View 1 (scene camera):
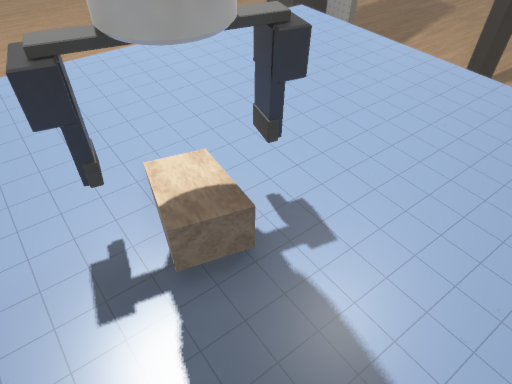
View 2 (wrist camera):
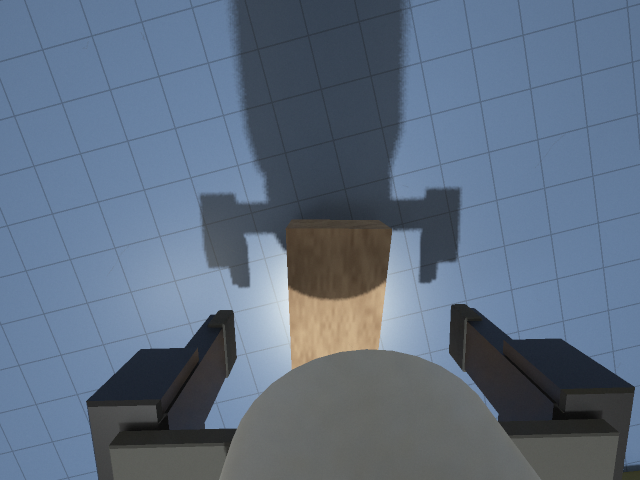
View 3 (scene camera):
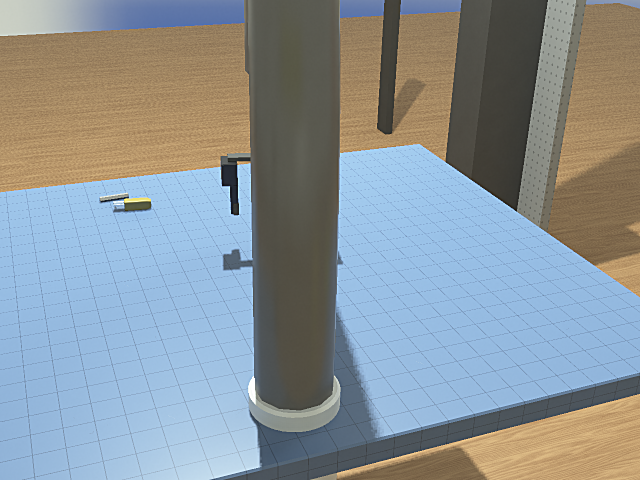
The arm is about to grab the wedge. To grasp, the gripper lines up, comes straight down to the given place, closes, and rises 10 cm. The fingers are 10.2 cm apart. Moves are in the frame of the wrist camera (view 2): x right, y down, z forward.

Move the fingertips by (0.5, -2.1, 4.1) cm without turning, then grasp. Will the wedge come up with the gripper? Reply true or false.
true
